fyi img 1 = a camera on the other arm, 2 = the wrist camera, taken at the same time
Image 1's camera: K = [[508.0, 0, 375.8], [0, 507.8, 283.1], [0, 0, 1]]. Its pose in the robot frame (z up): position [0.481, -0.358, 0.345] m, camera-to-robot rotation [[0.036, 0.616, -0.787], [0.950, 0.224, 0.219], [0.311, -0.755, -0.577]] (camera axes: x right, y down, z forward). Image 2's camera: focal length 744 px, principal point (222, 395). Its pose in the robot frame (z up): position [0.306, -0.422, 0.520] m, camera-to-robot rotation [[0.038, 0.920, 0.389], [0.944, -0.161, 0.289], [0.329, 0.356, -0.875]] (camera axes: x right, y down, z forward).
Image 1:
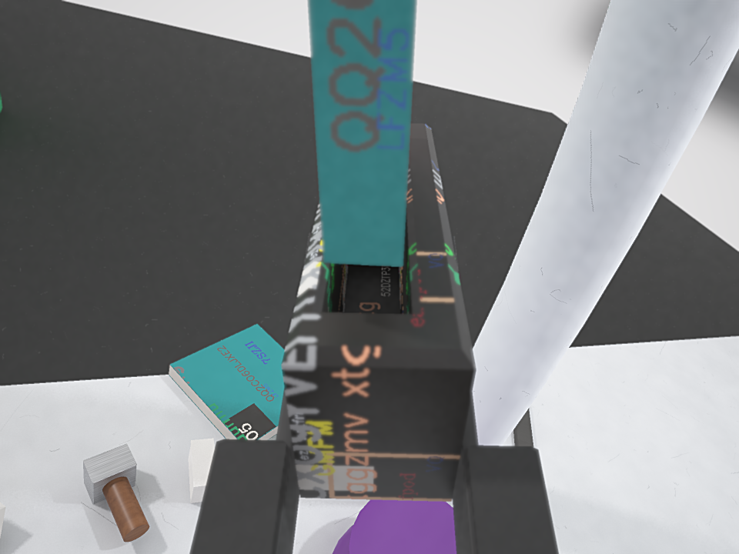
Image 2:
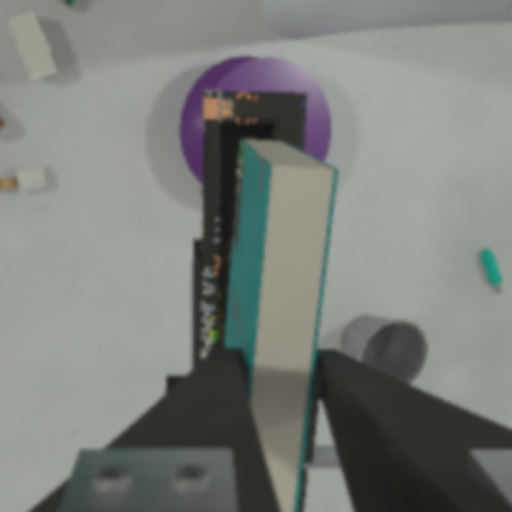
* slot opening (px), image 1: (373, 194)
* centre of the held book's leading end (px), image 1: (379, 160)
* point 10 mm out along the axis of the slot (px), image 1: (373, 157)
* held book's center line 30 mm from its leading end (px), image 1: (382, 22)
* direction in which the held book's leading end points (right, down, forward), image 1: [-0.01, 0.80, 0.60]
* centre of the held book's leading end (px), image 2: (250, 282)
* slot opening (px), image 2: (243, 267)
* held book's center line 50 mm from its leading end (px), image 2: (262, 326)
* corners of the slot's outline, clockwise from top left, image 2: (220, 122), (274, 123), (263, 393), (216, 393)
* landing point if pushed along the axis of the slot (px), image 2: (248, 275)
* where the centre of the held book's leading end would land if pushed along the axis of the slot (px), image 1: (379, 199)
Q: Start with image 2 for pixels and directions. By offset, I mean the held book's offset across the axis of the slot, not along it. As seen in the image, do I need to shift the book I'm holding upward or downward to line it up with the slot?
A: upward
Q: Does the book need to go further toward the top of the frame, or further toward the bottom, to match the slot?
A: Further toward the top
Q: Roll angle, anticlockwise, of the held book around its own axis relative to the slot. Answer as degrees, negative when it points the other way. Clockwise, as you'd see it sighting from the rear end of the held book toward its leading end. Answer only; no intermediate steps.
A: -3
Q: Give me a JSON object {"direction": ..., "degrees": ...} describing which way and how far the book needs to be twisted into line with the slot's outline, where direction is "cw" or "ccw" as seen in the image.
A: {"direction": "ccw", "degrees": 3}
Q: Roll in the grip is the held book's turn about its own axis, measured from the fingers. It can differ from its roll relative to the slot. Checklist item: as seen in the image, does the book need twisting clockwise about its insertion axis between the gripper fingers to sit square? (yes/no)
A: No
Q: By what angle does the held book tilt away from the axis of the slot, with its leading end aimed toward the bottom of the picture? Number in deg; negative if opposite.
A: 0
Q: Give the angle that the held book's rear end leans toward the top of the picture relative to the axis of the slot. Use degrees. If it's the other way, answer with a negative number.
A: 0
